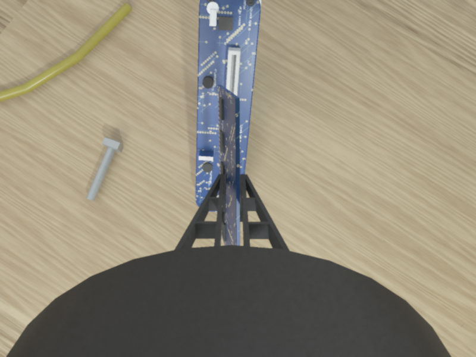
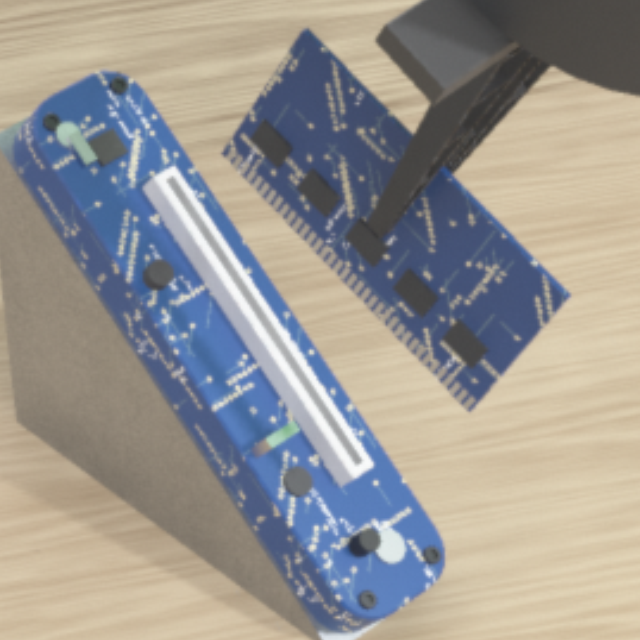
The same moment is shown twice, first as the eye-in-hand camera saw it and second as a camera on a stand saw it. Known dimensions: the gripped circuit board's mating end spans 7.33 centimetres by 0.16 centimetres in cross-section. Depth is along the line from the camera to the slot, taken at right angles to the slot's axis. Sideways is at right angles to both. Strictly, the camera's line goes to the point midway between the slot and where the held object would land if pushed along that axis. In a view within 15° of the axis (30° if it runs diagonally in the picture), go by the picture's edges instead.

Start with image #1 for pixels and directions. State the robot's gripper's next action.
Swing the gripped circuit board's back end 10° left and 12° farther from the camera, pivoting on its leading end. Twist it 3° clockwise, as seen from its back end. Move the gripped circuit board 3.3 mm right and 4.1 mm closer to the camera. Then push it straight in.
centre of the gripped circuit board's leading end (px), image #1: [221, 164]
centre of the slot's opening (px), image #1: [229, 122]
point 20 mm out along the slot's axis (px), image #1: [229, 138]
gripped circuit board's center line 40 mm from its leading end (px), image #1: [237, 197]
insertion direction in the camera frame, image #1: [-0.01, -0.52, 0.85]
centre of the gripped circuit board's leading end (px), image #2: [344, 280]
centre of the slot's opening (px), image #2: [263, 319]
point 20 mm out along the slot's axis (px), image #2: [303, 289]
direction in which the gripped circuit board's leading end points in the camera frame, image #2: [-0.34, 0.59, 0.73]
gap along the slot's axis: 40.2 mm
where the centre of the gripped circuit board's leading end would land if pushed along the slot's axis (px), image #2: [263, 342]
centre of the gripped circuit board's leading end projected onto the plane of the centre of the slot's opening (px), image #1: [223, 129]
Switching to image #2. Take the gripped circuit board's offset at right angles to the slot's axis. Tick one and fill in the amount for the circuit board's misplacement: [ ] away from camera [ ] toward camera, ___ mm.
Toward camera, 3.6 mm
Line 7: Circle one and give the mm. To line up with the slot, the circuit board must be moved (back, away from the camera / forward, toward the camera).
Back, away from the camera, 3.6 mm
